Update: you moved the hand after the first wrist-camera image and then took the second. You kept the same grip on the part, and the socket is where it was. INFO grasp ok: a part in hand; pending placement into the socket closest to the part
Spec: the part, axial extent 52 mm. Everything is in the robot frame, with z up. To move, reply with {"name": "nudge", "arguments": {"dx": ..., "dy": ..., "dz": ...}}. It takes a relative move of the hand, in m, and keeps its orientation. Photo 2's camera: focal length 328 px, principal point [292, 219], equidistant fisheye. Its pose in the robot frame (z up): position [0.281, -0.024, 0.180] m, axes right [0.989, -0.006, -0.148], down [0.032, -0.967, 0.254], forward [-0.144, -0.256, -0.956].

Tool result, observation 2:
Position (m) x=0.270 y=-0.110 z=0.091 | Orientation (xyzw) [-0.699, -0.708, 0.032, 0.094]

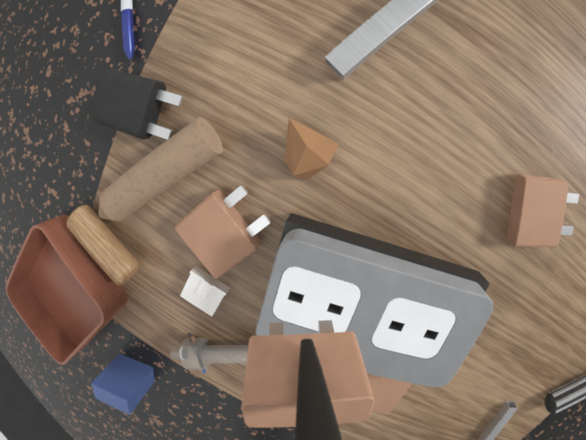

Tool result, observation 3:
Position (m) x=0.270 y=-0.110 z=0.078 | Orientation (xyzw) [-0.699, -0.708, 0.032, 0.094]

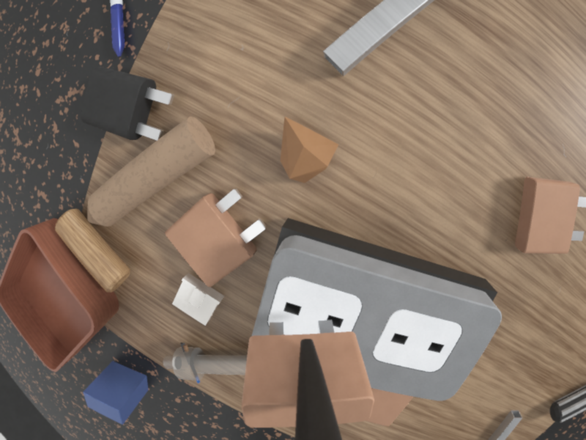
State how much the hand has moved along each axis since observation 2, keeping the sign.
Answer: x=0.000 y=0.000 z=-0.013
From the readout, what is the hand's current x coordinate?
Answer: 0.270
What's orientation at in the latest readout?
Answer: [-0.699, -0.708, 0.032, 0.094]
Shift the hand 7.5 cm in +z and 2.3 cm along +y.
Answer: {"name": "nudge", "arguments": {"dx": 0.000, "dy": 0.023, "dz": 0.075}}
